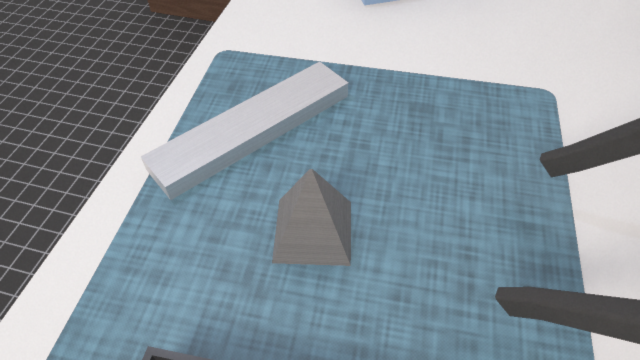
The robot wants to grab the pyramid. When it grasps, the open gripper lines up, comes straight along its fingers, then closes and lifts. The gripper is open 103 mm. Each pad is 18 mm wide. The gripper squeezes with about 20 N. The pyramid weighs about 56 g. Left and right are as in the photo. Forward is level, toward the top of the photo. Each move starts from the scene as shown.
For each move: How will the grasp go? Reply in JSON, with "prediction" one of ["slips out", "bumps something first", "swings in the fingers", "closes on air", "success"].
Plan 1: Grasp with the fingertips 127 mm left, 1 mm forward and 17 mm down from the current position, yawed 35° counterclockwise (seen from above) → {"prediction": "success"}
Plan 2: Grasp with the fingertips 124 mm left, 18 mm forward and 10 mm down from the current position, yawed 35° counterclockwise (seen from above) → {"prediction": "success"}
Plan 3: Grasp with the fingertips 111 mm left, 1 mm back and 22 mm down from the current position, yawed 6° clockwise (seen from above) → {"prediction": "slips out"}
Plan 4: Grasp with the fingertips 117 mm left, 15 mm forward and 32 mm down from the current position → {"prediction": "bumps something first"}
